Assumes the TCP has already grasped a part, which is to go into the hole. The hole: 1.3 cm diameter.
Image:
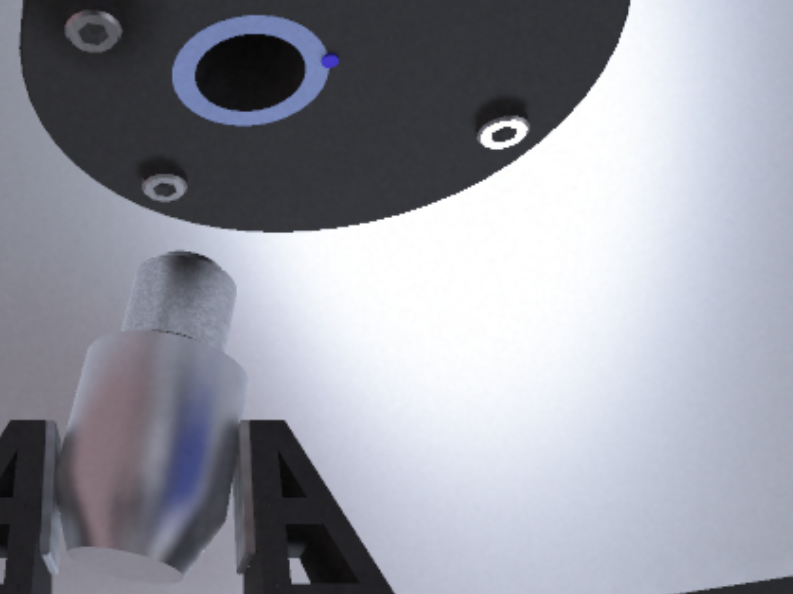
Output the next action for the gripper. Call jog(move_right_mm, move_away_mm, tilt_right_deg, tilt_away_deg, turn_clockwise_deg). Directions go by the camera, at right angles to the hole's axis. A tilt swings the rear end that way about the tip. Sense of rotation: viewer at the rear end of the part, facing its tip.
jog(8.1, -14.3, 11, 2, 0)
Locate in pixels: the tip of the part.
[188, 271]
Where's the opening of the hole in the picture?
[249, 74]
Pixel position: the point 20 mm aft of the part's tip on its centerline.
[157, 418]
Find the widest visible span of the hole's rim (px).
111
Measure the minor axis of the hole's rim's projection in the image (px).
77
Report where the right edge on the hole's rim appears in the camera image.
[305, 71]
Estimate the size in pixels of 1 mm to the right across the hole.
8.6
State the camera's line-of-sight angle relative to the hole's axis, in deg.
48
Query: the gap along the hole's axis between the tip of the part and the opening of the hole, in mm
18
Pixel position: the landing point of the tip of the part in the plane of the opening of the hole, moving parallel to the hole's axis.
[187, 153]
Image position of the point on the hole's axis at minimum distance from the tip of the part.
[256, 202]
